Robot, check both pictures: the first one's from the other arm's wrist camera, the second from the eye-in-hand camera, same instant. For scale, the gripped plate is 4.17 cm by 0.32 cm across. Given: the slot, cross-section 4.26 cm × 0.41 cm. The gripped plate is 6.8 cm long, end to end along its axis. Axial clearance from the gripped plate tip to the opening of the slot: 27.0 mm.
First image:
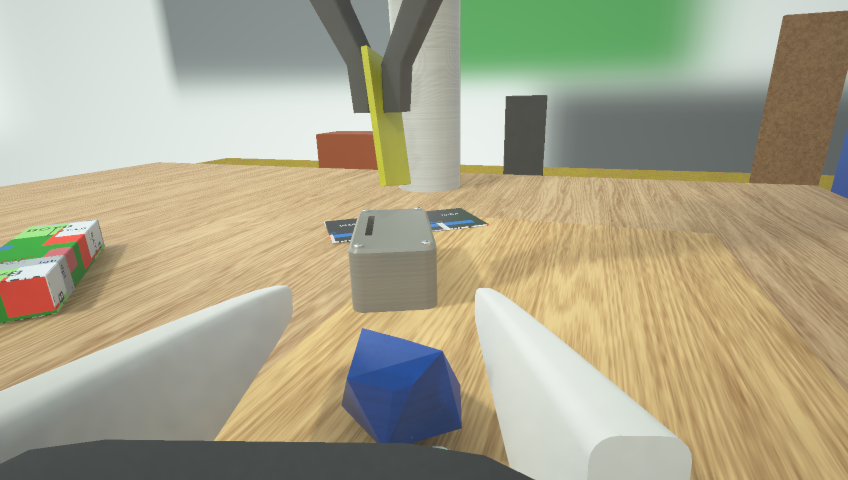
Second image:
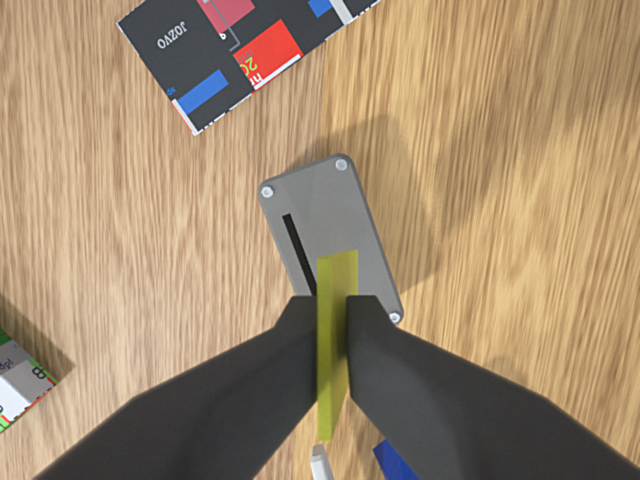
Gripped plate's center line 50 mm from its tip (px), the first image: (384, 91)
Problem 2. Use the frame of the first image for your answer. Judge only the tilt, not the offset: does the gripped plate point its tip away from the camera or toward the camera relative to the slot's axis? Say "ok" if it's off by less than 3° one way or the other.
Toward
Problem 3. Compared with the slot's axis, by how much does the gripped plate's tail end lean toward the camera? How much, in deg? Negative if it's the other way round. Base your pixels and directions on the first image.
-12
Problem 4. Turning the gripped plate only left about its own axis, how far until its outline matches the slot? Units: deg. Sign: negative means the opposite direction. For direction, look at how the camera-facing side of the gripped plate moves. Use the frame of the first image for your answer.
-19
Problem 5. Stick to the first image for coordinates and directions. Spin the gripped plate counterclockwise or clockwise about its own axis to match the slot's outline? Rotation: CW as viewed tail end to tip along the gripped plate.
Counterclockwise
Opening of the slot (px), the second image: (302, 258)
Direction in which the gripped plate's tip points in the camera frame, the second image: [0.19, -0.02, 0.98]
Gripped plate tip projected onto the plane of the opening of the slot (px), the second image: (350, 283)
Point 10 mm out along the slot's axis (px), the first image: (369, 208)
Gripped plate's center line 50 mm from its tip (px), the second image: (335, 331)
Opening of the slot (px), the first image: (370, 224)
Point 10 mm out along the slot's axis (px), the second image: (300, 262)
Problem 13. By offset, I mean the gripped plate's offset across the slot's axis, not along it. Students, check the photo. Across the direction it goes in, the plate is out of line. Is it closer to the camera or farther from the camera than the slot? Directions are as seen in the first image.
Closer
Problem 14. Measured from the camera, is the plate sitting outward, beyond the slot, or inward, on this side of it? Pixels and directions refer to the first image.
Inward
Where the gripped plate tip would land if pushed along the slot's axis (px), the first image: (399, 232)
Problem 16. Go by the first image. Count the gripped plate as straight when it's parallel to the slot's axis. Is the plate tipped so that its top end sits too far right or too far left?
left
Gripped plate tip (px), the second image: (354, 302)
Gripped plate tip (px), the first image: (397, 185)
